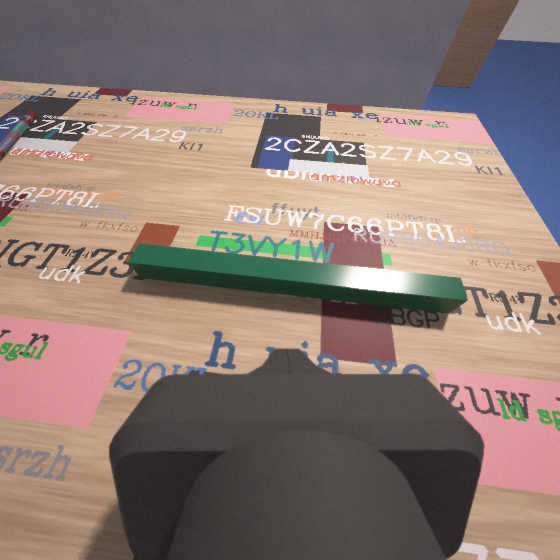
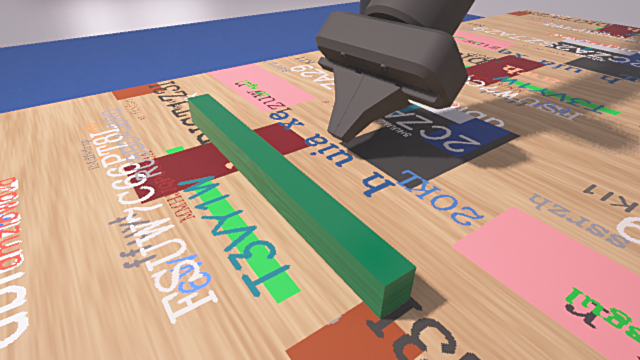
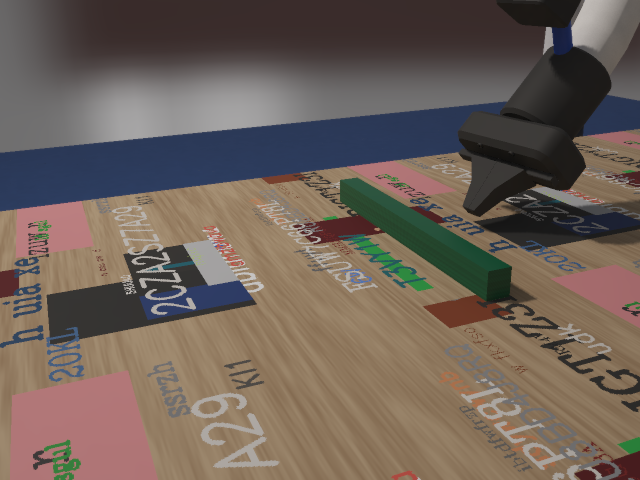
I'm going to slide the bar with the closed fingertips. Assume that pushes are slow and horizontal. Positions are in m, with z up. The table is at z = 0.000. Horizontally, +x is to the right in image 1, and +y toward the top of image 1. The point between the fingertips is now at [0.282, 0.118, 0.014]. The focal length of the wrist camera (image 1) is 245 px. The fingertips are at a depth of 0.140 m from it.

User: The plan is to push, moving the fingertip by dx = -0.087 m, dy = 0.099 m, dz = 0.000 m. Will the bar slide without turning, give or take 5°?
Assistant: No
